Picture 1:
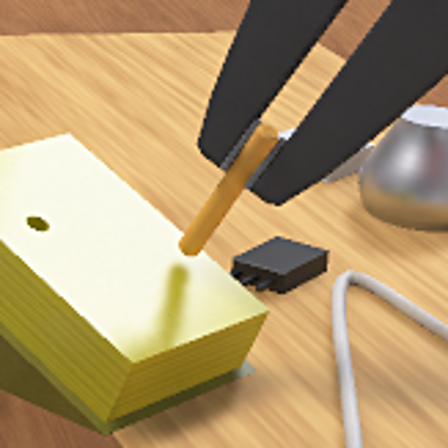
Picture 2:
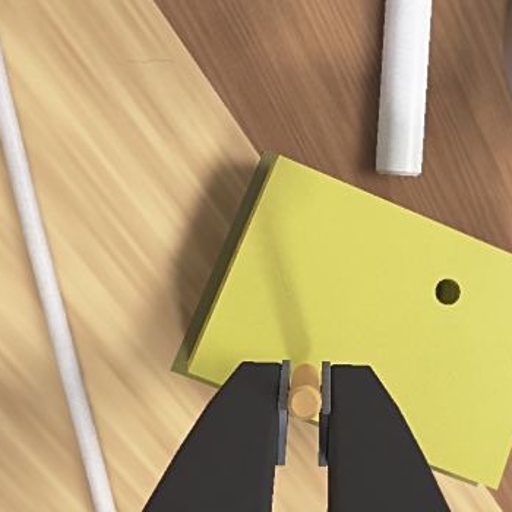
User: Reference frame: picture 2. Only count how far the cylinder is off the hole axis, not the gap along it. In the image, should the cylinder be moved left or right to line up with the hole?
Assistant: Right
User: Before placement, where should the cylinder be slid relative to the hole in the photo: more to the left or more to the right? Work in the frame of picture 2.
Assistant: It should be slid more to the right.
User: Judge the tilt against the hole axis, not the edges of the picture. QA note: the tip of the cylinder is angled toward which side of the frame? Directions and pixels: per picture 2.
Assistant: Right
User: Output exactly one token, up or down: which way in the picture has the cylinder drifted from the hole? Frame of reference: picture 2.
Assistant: down
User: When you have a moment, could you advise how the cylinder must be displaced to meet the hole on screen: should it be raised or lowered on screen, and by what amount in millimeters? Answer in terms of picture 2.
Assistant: Raised, 17 mm
